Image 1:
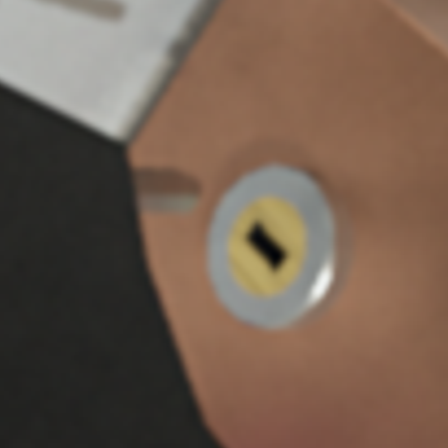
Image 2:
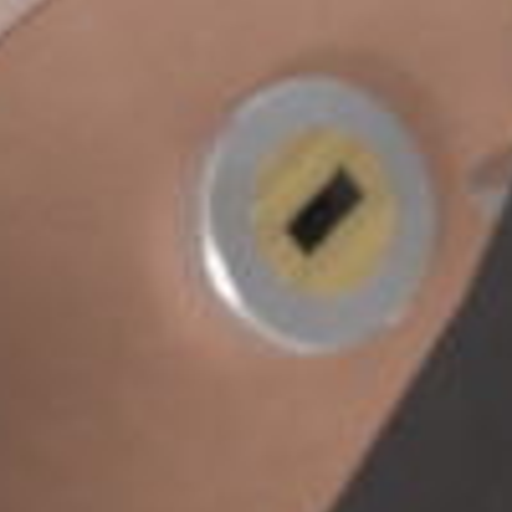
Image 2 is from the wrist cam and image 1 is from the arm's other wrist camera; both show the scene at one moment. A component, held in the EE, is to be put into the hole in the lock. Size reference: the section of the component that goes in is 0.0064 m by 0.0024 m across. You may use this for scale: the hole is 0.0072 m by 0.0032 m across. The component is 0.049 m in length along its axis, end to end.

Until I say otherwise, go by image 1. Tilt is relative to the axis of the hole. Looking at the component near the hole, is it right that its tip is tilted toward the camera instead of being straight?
No

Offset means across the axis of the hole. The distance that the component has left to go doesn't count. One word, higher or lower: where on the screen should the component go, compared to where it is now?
lower

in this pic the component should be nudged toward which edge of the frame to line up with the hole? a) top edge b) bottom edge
b

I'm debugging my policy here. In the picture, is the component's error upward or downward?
Upward

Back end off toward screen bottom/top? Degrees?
Toward screen bottom, 4°

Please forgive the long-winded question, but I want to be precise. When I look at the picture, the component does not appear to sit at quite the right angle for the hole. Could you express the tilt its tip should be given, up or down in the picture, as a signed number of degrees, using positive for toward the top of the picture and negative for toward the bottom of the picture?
-4°

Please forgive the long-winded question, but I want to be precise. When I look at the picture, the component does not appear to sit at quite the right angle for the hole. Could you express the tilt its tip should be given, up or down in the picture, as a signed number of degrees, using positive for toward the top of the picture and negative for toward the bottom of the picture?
-4°

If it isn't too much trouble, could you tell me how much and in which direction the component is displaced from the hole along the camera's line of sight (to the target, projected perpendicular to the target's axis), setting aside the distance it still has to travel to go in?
2.1 mm away from the camera

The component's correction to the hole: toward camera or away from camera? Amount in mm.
Toward camera, 2.1 mm.

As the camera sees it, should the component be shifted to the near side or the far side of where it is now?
the near side
